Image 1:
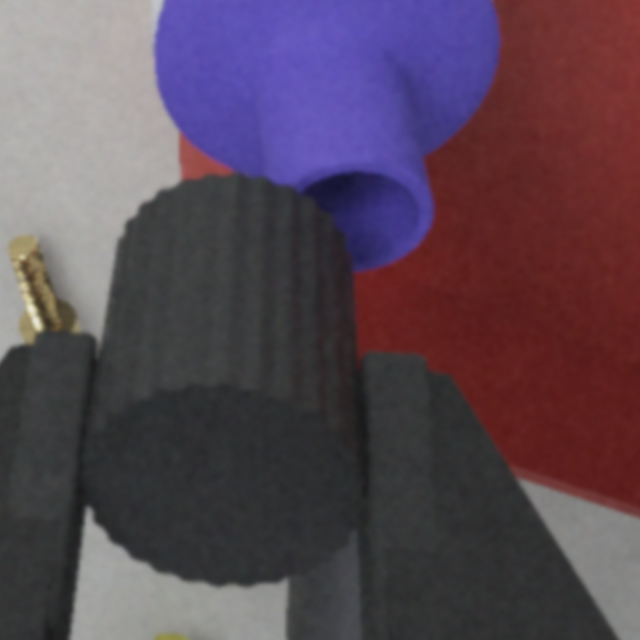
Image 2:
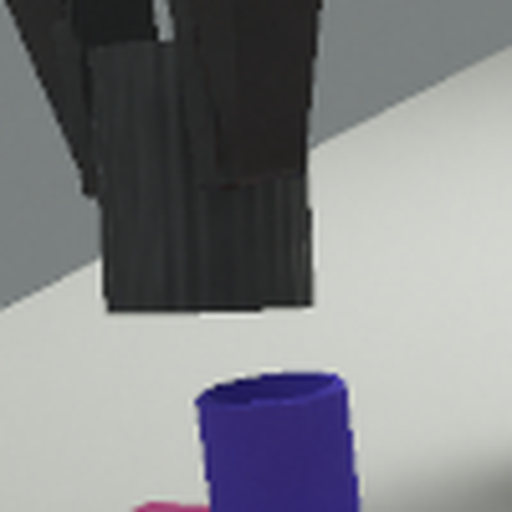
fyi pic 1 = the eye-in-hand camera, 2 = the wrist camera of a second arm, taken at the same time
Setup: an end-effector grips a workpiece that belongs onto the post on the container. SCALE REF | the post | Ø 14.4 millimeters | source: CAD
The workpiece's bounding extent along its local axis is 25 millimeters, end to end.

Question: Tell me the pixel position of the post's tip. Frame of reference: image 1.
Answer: (352,219)
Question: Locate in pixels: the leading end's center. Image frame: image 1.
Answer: (232,269)
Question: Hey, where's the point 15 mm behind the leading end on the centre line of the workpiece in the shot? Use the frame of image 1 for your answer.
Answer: (226,392)
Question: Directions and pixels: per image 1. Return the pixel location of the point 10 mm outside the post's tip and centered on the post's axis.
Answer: (366,304)
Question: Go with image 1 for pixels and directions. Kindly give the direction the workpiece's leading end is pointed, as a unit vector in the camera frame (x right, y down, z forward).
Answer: [0.13, -0.50, 0.85]
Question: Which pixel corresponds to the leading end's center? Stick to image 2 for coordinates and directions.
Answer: (210,310)
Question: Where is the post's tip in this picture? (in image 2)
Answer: (270,388)
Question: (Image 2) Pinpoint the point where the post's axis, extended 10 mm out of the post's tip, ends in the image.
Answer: (257,283)
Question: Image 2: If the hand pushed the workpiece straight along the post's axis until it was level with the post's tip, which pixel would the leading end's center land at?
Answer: (218,373)
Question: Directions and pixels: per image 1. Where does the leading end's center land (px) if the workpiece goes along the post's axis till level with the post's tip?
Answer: (228,217)
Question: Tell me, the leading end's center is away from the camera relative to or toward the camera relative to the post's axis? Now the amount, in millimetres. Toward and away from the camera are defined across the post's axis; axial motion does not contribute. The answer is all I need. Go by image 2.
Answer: 9.9 mm away
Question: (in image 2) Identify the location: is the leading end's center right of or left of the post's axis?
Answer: Left
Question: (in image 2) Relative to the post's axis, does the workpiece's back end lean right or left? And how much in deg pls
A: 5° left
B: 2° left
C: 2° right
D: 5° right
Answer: D
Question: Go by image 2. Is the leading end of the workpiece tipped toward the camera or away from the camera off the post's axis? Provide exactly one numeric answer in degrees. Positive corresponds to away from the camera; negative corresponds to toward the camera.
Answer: -9
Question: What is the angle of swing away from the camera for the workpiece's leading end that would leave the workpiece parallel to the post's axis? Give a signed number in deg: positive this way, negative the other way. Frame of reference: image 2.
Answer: 9
